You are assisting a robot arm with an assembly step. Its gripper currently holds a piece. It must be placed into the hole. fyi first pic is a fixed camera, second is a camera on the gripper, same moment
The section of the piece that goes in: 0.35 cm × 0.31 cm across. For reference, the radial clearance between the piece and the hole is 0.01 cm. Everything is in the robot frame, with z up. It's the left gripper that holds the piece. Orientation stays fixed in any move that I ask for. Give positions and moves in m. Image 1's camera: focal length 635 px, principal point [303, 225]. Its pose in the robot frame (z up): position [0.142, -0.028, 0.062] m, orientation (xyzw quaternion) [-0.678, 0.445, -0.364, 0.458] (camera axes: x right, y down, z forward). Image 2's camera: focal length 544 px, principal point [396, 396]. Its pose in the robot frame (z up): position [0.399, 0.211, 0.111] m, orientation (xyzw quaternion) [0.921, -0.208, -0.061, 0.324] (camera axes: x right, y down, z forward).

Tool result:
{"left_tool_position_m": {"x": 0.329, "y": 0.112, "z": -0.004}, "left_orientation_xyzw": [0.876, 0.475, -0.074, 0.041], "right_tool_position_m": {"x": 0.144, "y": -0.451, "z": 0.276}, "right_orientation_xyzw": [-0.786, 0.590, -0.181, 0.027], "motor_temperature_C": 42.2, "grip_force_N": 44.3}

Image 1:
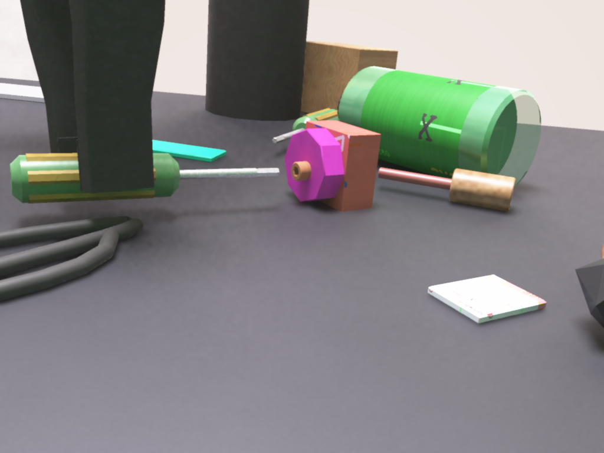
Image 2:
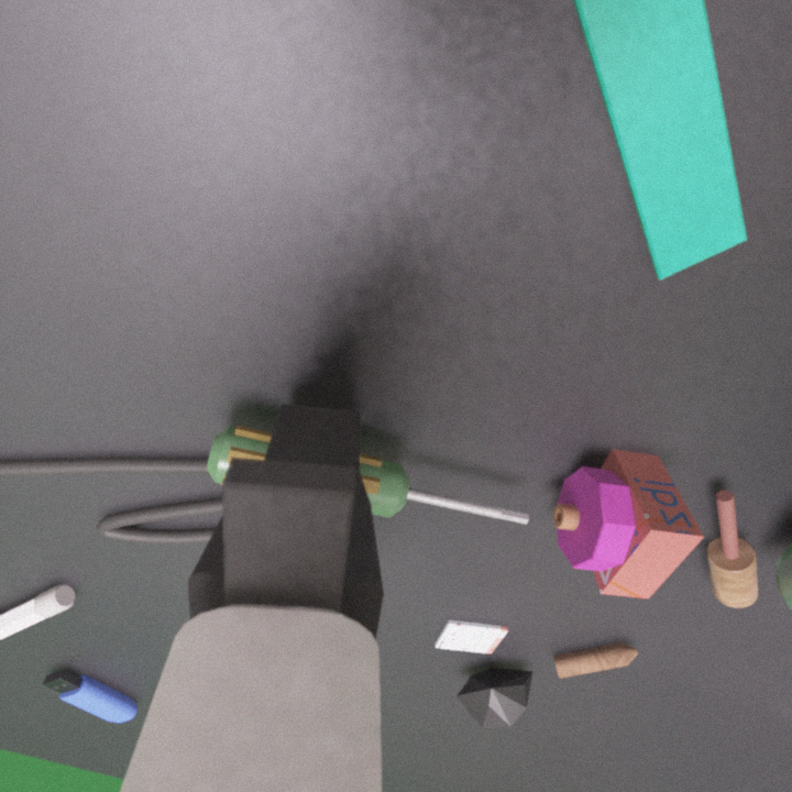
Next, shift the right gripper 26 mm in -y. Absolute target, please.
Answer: {"x": 0.144, "y": -0.477, "z": 0.276}
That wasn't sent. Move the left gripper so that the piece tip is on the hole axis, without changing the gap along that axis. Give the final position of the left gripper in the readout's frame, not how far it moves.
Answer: {"x": 0.330, "y": 0.114, "z": -0.005}
